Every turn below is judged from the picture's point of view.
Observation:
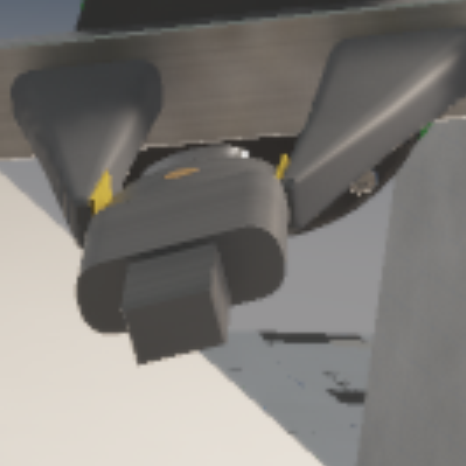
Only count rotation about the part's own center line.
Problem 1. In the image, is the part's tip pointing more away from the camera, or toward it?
toward
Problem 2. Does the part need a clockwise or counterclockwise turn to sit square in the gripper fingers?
clockwise
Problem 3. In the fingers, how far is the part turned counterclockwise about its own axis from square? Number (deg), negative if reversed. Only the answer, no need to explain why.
9
